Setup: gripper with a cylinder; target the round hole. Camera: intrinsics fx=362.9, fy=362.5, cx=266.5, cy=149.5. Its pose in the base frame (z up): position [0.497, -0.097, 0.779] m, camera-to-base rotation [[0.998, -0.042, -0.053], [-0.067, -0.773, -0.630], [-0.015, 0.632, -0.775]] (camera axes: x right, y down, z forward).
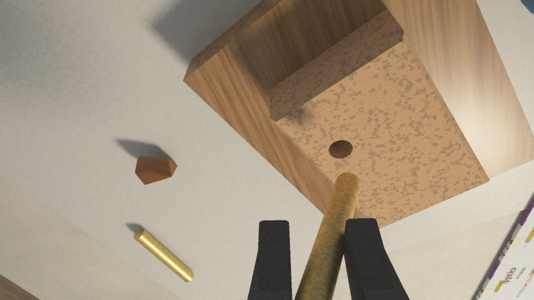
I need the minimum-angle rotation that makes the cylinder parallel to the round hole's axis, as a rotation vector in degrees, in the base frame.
[9, 19, 0]

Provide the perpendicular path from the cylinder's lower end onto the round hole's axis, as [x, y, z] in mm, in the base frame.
[-0.1, 0.0, 0.0]

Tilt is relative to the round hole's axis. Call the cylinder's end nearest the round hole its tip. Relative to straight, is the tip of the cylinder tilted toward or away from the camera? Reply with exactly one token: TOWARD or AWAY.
AWAY

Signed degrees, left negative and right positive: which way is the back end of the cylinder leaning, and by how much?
-17°

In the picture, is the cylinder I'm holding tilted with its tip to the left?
No

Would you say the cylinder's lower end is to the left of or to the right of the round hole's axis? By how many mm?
0 mm

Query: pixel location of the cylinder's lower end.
(348, 182)

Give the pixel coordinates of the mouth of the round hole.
(340, 149)

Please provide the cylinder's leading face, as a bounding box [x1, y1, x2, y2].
[336, 172, 360, 192]

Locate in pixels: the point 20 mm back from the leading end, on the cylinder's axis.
(337, 218)

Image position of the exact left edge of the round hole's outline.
(328, 152)

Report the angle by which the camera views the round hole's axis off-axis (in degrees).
40°

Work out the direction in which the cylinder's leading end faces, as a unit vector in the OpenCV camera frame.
[0.35, -0.49, 0.80]

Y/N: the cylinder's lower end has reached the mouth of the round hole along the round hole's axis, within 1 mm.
No

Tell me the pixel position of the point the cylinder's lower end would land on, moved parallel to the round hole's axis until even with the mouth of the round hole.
(340, 149)

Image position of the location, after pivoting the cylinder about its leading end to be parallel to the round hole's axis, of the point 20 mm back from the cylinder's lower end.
(358, 227)

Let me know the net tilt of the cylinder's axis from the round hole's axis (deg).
21°
